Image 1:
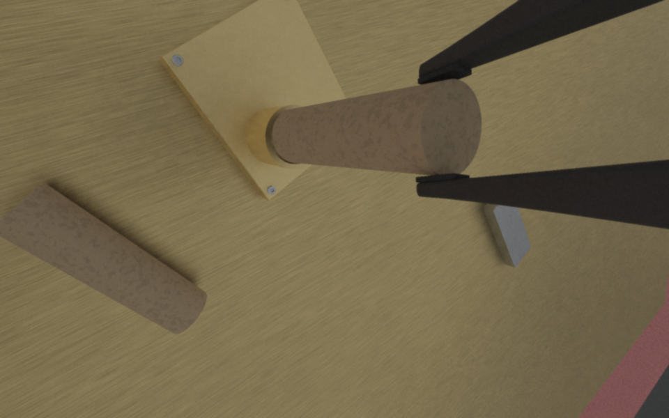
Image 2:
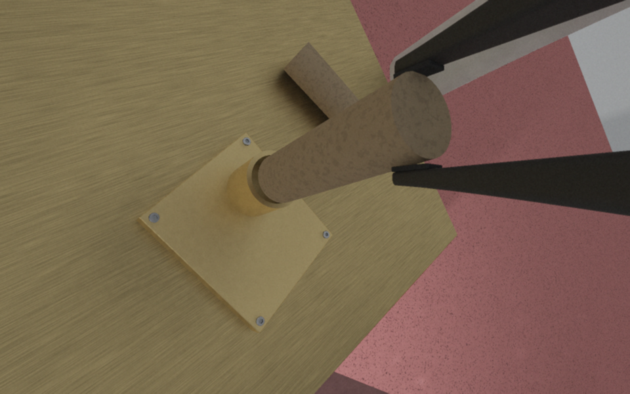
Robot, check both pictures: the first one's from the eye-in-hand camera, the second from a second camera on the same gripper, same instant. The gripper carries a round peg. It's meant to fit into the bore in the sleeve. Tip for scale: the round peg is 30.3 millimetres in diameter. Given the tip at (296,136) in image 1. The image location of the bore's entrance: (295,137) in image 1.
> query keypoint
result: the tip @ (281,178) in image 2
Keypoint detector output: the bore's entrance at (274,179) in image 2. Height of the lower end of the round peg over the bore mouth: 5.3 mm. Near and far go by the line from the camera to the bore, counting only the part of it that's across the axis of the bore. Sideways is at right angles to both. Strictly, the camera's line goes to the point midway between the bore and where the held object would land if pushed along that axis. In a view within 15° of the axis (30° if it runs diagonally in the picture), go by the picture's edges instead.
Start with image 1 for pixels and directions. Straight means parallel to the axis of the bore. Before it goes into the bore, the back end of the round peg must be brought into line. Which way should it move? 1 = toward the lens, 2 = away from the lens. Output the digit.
1
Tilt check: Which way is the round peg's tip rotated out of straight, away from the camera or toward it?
The tip is rotated 2° toward the camera.
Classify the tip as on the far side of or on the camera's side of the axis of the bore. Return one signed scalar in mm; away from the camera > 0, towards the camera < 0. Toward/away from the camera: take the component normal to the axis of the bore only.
-1.6
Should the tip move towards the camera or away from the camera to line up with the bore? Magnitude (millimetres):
1.6 mm away
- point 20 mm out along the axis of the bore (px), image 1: (311,138)
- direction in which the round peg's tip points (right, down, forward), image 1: [-0.56, -0.16, 0.81]
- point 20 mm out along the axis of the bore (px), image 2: (291,170)
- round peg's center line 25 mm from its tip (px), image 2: (302,168)
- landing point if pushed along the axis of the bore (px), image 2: (277,180)
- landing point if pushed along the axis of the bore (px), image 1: (292,136)
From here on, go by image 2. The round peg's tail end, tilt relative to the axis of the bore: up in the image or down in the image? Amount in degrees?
1 deg down
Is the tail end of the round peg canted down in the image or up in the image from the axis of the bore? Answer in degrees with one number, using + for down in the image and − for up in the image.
1
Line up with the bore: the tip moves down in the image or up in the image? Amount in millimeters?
1.4 mm up
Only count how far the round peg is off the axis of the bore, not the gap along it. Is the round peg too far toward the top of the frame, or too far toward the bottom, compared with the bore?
Too far toward the bottom
